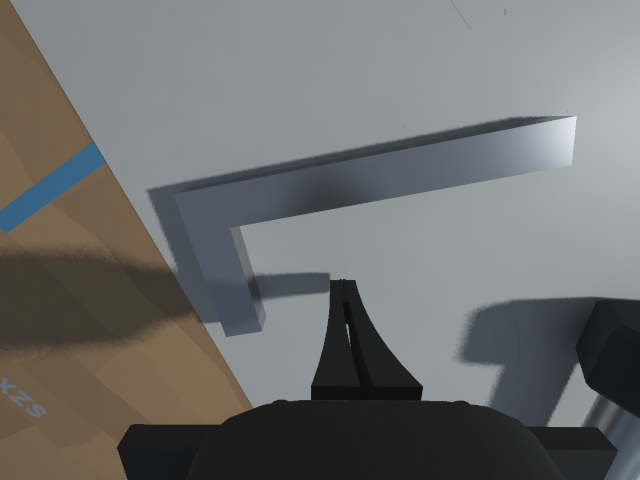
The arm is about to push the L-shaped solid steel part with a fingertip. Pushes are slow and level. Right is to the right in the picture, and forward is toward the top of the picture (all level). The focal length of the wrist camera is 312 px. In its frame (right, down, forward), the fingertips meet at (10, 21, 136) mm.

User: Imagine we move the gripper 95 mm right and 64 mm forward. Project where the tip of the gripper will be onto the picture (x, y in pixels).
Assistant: (609, 134)

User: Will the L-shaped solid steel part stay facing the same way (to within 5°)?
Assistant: Yes.

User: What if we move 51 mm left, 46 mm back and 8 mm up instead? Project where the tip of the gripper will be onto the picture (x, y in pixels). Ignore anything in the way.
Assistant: (230, 383)
